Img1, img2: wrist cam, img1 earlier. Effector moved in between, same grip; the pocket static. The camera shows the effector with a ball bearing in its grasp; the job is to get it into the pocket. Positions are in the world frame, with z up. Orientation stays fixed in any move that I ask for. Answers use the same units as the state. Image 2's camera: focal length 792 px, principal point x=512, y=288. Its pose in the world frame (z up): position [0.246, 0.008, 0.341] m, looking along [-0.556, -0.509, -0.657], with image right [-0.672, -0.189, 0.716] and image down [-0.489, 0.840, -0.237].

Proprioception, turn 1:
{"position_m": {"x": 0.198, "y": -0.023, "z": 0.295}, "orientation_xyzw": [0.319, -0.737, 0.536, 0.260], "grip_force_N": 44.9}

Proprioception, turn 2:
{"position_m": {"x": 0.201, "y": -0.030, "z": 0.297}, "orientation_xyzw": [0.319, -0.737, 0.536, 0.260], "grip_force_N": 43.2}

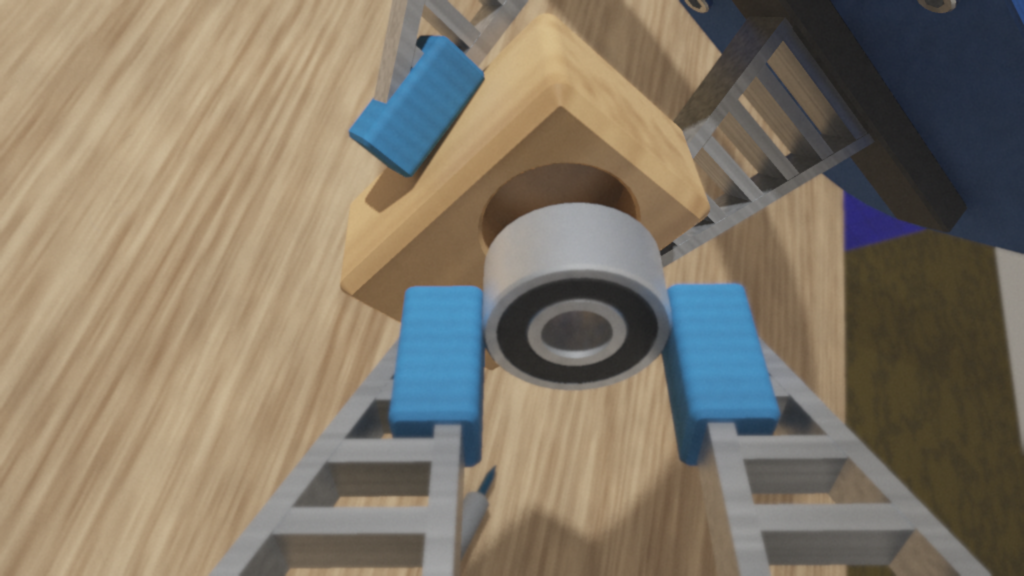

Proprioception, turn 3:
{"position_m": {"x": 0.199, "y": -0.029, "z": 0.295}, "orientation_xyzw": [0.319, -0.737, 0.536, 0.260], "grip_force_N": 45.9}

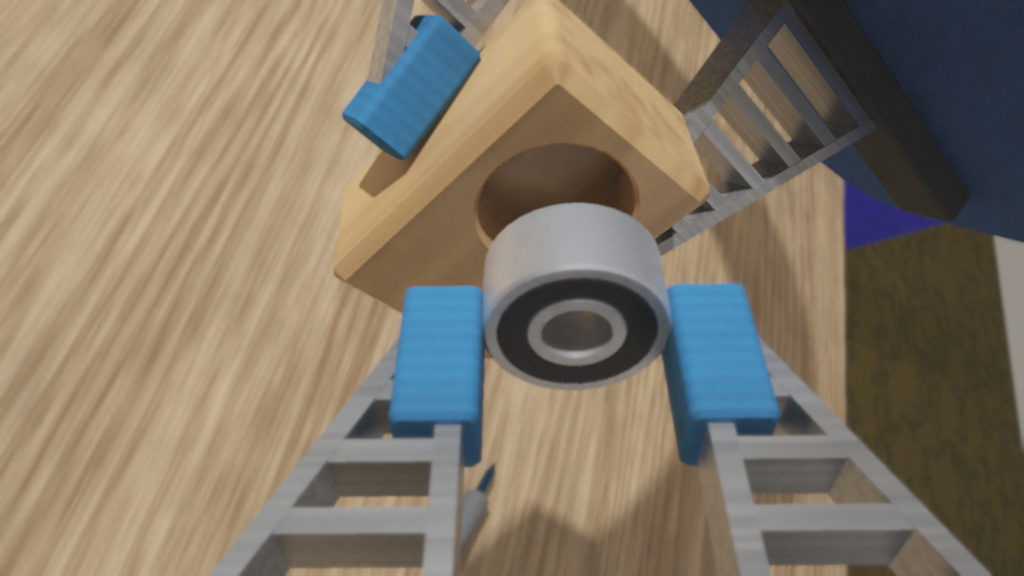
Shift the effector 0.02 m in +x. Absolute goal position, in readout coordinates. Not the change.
{"x": 0.219, "y": -0.029, "z": 0.295}
